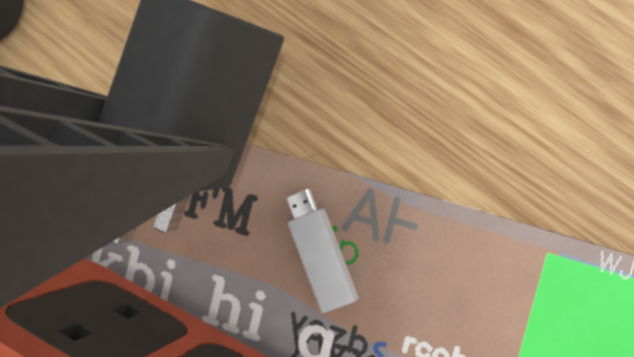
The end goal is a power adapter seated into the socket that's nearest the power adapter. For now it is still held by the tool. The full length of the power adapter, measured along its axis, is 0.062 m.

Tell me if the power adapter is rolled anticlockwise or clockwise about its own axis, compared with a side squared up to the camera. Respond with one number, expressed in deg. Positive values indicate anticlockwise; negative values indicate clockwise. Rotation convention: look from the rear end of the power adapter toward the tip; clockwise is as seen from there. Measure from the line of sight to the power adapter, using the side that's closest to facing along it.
-28.5
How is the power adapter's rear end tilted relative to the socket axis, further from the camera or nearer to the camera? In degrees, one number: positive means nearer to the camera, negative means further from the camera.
-0.9
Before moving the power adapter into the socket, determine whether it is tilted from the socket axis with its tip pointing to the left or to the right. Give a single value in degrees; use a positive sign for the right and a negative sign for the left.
1.4
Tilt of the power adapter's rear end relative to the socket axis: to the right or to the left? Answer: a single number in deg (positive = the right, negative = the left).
-1.4
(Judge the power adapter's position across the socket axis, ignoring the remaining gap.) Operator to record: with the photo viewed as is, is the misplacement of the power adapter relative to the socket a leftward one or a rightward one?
Rightward
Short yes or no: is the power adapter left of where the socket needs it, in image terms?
No
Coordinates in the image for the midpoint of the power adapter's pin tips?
[142, 234]
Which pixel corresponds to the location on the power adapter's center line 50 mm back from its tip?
[206, 56]
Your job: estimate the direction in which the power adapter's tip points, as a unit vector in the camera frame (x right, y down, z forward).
[-0.36, 0.93, 0.10]
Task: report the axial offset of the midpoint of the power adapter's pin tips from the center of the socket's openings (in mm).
26 mm
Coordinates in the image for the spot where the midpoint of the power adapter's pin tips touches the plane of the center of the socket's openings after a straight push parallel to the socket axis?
[109, 321]
